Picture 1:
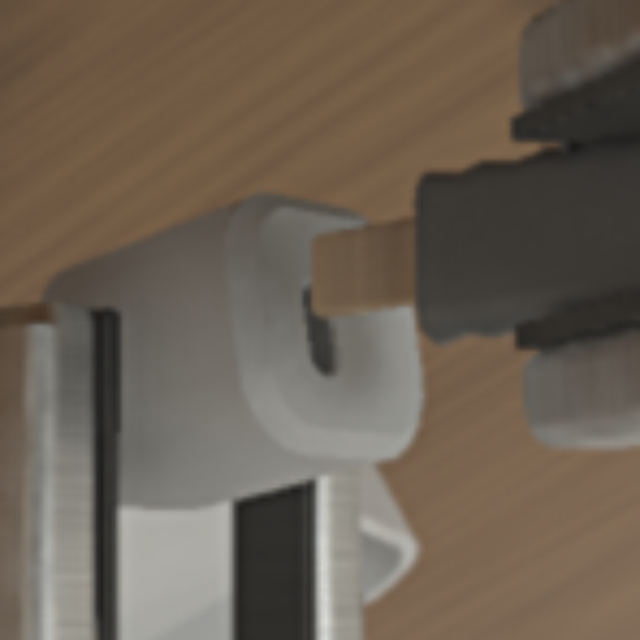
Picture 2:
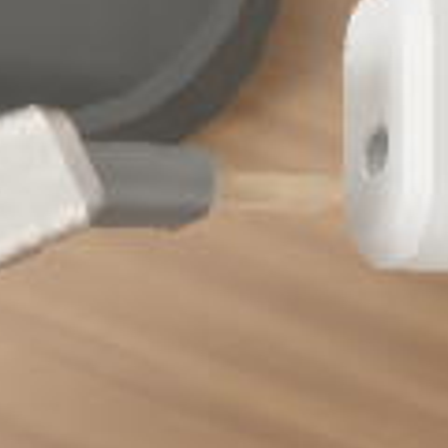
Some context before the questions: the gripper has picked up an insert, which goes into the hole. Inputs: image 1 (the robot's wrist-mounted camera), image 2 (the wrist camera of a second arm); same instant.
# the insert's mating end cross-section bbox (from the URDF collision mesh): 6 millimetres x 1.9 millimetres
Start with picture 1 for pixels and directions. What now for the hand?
Swing the insert's tail end 8° up in the image and 3° away from the camera, pivoting on its tip. Shift the insert 3.4 mm down in the image and 1.7 mm away from the camera. Then slide it straight in.
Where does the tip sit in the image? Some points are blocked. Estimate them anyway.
(319, 276)
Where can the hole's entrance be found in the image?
(321, 326)
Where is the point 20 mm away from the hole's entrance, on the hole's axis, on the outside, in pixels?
(546, 252)
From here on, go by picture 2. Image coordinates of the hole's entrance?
(373, 151)
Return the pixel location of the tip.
(329, 194)
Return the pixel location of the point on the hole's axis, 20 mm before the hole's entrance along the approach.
(89, 143)
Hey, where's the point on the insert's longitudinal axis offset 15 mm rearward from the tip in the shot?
(126, 186)
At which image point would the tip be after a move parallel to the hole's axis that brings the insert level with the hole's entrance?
(364, 195)
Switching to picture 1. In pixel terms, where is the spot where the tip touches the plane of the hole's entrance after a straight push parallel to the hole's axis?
(292, 286)
